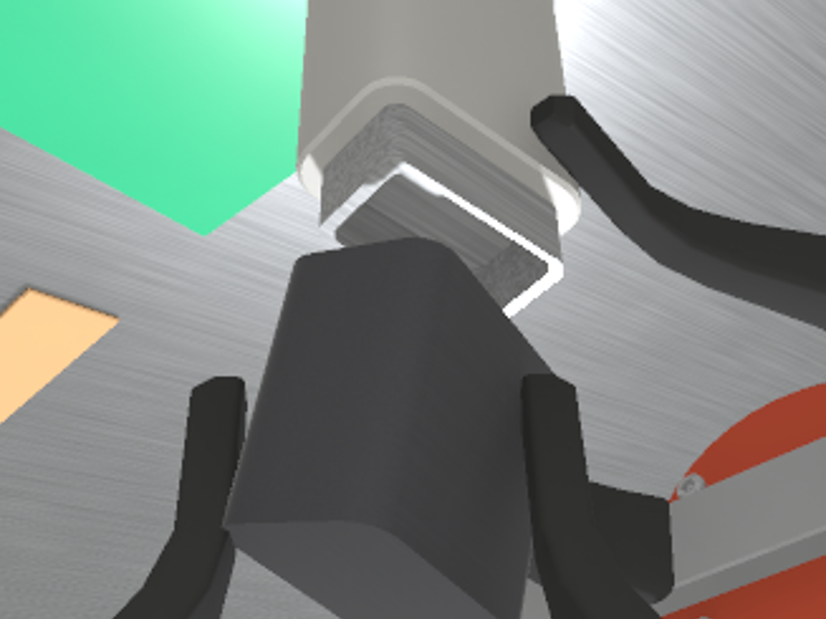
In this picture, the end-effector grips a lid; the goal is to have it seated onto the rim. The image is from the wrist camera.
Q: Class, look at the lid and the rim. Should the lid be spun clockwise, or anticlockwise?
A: anticlockwise
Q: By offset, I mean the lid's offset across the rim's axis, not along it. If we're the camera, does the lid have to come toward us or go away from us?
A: away from us
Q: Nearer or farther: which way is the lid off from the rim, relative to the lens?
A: Nearer
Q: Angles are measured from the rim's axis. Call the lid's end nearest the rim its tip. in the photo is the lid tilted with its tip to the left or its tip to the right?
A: right
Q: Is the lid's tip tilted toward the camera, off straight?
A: Yes.
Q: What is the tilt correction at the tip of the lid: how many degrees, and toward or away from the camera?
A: 12° away from the camera
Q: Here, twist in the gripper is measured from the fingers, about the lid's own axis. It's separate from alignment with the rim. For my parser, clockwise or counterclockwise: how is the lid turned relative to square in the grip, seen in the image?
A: counterclockwise
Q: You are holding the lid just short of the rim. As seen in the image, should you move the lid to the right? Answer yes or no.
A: Yes
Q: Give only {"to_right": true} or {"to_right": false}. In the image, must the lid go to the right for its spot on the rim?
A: {"to_right": true}
